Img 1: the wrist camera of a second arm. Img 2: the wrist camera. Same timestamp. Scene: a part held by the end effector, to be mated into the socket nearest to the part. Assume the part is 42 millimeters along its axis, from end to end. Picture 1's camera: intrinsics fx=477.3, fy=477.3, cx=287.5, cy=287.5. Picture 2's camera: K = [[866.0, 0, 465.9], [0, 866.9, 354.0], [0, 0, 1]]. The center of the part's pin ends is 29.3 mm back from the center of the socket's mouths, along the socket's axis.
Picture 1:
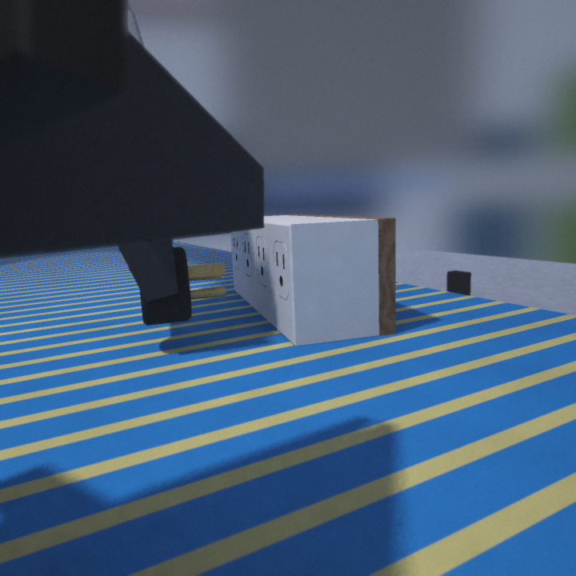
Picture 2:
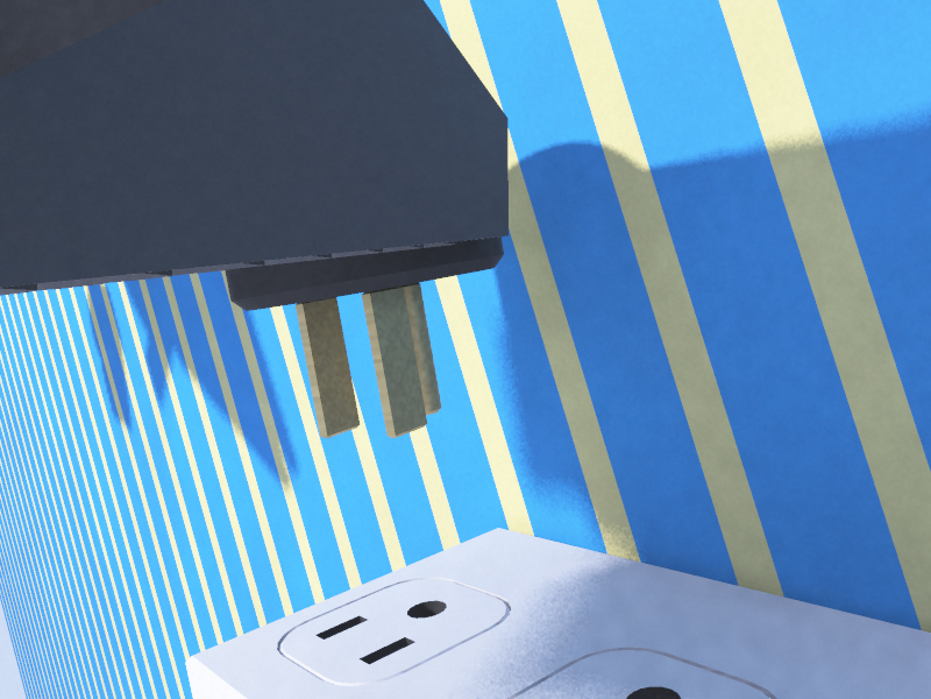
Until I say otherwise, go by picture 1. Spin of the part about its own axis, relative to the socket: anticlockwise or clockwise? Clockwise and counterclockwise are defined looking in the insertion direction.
Anticlockwise

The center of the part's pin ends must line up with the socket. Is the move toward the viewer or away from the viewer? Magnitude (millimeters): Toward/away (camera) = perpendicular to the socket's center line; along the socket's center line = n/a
Toward, 5 mm

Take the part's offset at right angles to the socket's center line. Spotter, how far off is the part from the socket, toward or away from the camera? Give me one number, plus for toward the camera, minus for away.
-5 mm
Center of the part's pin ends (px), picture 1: (224, 280)
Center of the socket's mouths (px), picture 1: (280, 270)
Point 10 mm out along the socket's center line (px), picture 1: (262, 271)
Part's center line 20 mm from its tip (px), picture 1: (185, 284)
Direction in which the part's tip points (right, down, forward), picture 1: [0.96, -0.09, 0.28]
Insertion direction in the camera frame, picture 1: [0.96, -0.09, 0.27]
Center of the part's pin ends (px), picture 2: (398, 423)
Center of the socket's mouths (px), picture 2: (394, 624)
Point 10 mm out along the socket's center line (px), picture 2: (382, 558)
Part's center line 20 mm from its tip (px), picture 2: (373, 280)
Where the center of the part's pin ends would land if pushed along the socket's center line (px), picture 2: (434, 622)
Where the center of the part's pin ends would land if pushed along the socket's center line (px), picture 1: (278, 275)
